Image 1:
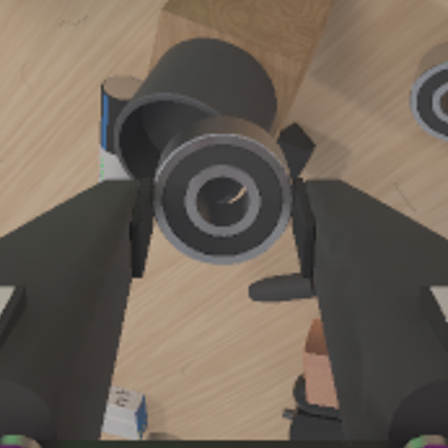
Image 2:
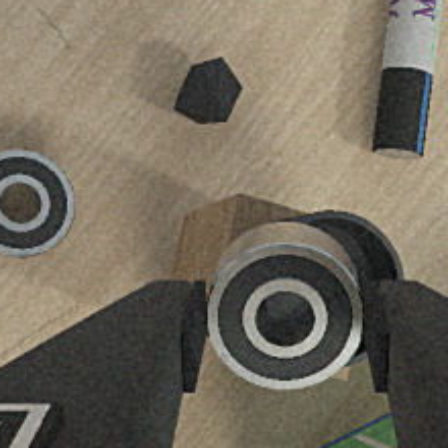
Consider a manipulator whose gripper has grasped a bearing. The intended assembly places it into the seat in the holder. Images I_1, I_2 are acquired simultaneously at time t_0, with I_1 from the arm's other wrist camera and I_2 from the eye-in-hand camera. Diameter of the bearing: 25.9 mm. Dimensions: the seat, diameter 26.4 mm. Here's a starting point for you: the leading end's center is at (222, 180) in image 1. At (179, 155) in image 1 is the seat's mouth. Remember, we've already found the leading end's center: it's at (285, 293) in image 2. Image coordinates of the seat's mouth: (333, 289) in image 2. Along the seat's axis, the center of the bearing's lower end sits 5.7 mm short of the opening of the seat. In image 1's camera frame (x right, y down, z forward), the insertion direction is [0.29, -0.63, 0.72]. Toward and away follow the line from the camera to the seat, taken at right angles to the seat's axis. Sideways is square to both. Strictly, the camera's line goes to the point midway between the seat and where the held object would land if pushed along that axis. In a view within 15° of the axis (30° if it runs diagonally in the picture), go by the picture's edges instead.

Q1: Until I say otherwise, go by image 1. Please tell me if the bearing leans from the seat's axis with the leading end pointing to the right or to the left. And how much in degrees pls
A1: left, 7°

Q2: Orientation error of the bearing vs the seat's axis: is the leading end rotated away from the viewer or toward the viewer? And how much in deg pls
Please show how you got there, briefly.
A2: Leading end at (222, 180)
10 mm back along its center line: (222, 197)
If it were straight, that would be at (206, 211)
The difference has a component of 16.1 px toward the viewer
At about 3.91 px/mm, that's 16.1 / 3.91 = 4.1 mm
Its back end leans asin(4.1 / 10) = 24° that way, so its leading end points away from the viewer
Answer: away, 24°

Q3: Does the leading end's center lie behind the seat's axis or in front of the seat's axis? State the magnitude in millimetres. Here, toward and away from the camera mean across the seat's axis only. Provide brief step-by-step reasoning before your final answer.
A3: Image 1: leading end at (222, 180), seat at (179, 155)
Image 2: leading end at (285, 293), seat at (333, 289)
Let g be the gap along the axis, d the offset away from image 1's camera, and s the offset to the right in image 1
s ≈ 10.0 mm
In image 1 it looks -0.2 mm out along the axis: 0.66 g + 0.75 d - 0.03 s = -0.2
In image 2 it looks 0.9 mm across the axis (down is positive): -0.93 d - 0.37 s = 0.9
Solving: g = 5.8 mm, d = -4.9 mm
Answer: in front, 4.9 mm

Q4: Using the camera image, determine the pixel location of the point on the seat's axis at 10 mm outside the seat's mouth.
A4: (162, 185)

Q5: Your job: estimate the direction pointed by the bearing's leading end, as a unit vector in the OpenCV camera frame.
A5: [0.00, -0.37, 0.93]

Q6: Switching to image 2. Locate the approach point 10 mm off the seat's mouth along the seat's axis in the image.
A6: (353, 290)

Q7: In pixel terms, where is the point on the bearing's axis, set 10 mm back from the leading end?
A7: (285, 314)

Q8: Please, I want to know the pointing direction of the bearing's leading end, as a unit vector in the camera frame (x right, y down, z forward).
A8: [0.00, -0.37, 0.93]

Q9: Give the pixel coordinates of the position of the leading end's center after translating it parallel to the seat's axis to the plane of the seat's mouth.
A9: (275, 293)

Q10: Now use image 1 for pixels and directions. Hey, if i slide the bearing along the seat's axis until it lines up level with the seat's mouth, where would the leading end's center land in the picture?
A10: (231, 163)
